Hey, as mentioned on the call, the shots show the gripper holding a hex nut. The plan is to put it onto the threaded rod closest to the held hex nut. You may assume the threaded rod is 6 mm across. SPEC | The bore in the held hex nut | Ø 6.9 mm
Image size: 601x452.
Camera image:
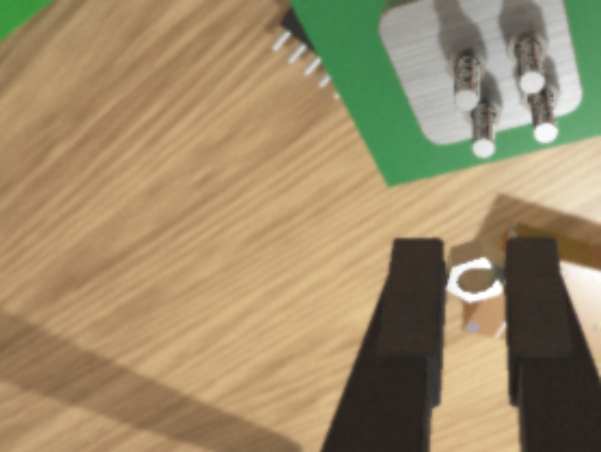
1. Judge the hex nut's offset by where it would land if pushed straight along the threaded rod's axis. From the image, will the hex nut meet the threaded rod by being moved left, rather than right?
Yes
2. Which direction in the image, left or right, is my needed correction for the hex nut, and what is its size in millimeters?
Left, 2.0 mm
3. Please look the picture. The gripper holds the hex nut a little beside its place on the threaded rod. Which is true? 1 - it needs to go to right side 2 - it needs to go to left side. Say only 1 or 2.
2
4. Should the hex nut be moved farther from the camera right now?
No
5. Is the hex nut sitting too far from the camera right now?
Yes
